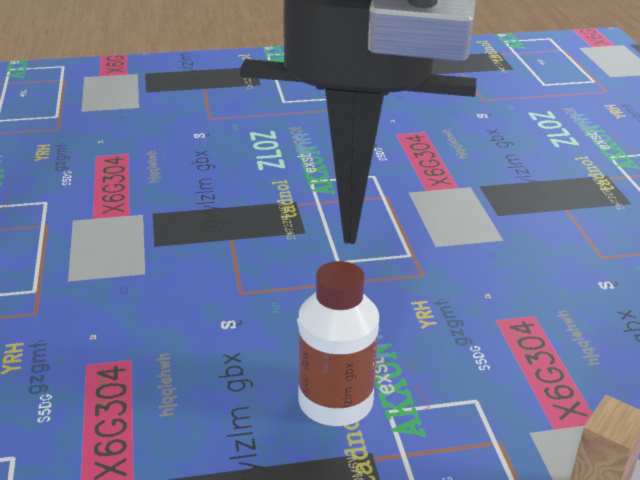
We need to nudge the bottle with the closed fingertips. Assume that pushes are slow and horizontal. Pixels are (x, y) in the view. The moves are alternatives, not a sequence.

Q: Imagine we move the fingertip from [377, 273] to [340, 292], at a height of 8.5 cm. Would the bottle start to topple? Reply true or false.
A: true

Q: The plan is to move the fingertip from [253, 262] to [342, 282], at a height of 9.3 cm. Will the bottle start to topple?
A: Yes
